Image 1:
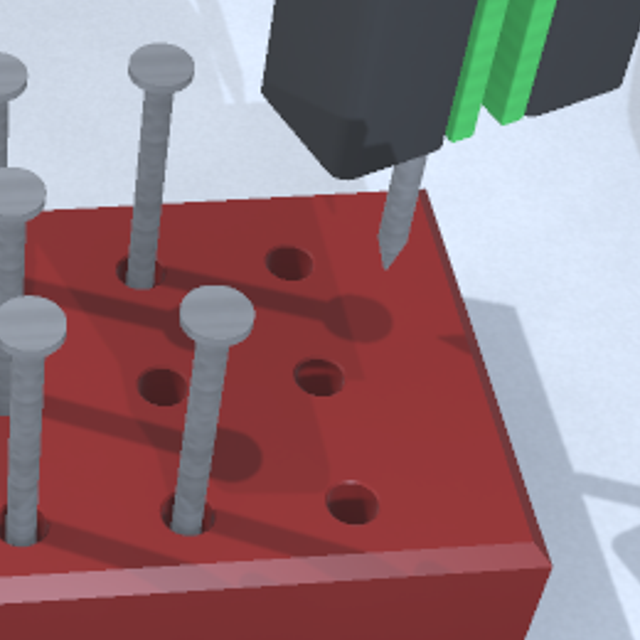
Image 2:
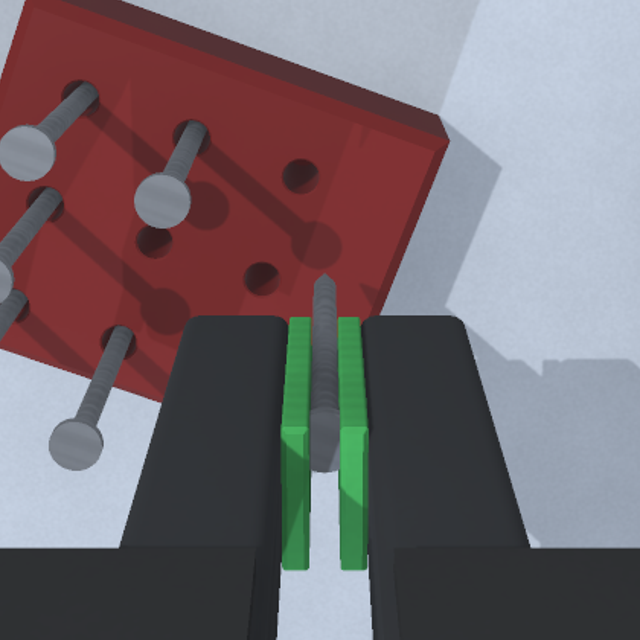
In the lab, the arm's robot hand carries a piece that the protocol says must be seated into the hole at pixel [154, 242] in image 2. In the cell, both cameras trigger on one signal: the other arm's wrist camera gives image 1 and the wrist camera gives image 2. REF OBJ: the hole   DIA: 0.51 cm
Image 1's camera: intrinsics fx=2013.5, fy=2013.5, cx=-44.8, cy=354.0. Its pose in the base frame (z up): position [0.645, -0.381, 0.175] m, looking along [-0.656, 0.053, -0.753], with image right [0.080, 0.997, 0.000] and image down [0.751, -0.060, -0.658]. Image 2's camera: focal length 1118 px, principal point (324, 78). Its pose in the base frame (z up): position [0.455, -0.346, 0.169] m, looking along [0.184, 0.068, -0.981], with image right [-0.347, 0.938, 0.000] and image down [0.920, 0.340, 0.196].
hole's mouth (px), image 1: (163, 385)
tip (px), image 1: (385, 268)
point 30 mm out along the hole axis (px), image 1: (188, 172)
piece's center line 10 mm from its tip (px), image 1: (402, 197)
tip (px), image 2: (324, 275)
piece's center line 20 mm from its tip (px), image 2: (324, 337)
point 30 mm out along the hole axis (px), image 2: (116, 330)
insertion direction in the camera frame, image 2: [0.00, -0.20, 0.98]
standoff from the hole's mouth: 8.3 mm
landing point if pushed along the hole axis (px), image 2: (324, 253)
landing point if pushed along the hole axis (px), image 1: (372, 322)
